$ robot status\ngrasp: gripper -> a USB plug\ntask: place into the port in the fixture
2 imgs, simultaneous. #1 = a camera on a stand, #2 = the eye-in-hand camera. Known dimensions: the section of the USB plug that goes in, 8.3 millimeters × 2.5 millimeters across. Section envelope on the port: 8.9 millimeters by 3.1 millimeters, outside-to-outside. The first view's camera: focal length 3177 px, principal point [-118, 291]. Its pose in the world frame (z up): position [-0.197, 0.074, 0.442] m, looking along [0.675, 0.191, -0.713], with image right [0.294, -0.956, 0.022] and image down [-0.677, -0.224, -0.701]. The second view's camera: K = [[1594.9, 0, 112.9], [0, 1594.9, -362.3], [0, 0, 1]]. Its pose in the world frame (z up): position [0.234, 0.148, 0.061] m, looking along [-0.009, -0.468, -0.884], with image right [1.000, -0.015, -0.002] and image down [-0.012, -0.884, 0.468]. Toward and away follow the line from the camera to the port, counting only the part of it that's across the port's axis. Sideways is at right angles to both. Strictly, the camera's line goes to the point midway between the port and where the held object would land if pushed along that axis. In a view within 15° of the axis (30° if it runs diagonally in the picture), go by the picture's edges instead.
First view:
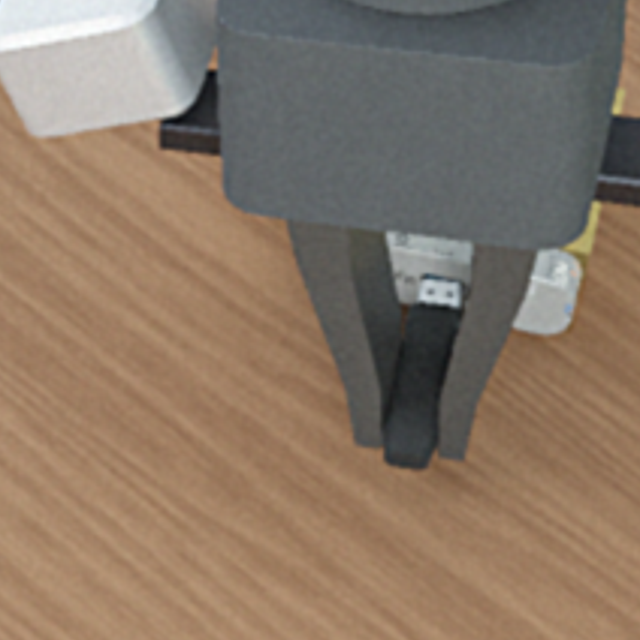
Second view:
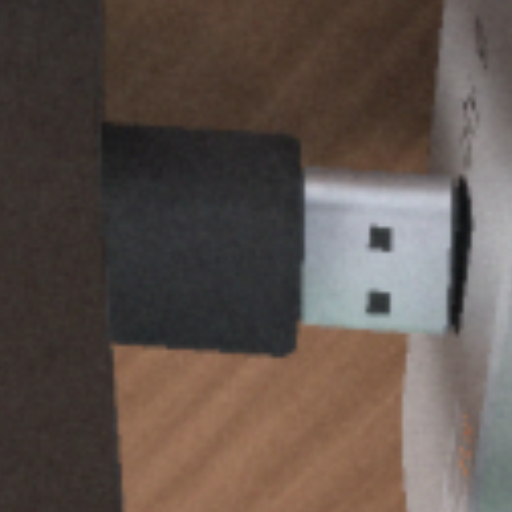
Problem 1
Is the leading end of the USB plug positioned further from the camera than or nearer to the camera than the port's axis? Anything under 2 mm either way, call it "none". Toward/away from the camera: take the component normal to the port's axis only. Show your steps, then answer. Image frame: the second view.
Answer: The second view: leading end at [452, 256], port at [459, 256]
The first view: leading end at [442, 284], port at [442, 283]
Let g be the gap along the axis, d the offset away from the second view's camera, and s the offset downward in the second view
s ≈ 0.0 mm
In the second view it looks 0.3 mm out along the axis: 0.98 g + 0.19 d = 0.3
In the first view it looks 0.0 mm across the axis (right is positive): 0.78 d + 0.63 s = 0.0
Solving: g = 0.3 mm, d = 0.0 mm
=> none

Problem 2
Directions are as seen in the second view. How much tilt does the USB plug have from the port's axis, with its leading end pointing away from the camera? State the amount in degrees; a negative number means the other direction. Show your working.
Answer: If it were straight, the USB plug would be seen about 79° from end-on
It's seen about 86° from end-on
Its rear end leans 86 - 79 = 7° further from the camera, so its leading end points nearer to the camera
=> -7

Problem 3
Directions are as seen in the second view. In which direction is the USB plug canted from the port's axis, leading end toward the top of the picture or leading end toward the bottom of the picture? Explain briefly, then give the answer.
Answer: Leading end at [452, 256]
10 mm back along its center line: [234, 241]
If it were straight, that would be at [234, 258]
The difference has a component of 17.1 px toward the top of the picture
At about 23.13 px/mm, that's 17.1 / 23.13 = 0.7 mm
Its rear end leans asin(0.7 / 10) = 4° that way, so its leading end points toward the bottom of the picture
=> Down

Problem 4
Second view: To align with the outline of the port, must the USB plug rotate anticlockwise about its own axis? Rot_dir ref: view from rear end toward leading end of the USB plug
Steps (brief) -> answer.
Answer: Across its leading end, its midline runs from [448, 327] to [456, 183]
Matched to the port, that would run from [447, 317] to [457, 192]
So it's rolled about 7° anticlockwise
=> No
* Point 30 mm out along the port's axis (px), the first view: [414, 391]
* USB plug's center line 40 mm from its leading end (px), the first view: [408, 448]
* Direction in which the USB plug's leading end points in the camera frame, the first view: [0.26, -0.77, 0.59]
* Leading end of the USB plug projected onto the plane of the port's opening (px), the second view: [459, 256]
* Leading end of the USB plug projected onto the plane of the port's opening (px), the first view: [443, 283]

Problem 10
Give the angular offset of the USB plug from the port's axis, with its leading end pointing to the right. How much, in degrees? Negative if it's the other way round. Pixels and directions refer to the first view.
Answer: -2

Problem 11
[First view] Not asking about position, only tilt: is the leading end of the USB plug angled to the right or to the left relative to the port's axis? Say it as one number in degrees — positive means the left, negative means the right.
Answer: 2
